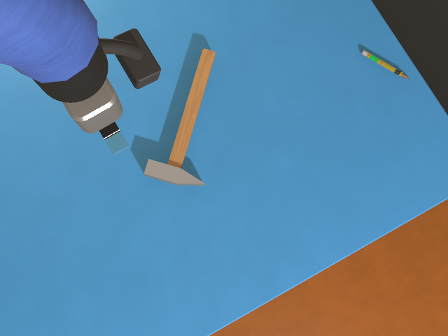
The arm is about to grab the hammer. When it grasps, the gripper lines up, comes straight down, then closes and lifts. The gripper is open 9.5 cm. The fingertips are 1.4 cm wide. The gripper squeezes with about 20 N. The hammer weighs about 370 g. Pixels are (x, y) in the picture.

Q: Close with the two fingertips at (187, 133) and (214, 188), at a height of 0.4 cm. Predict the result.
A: A finger hits the hammer on the way in.
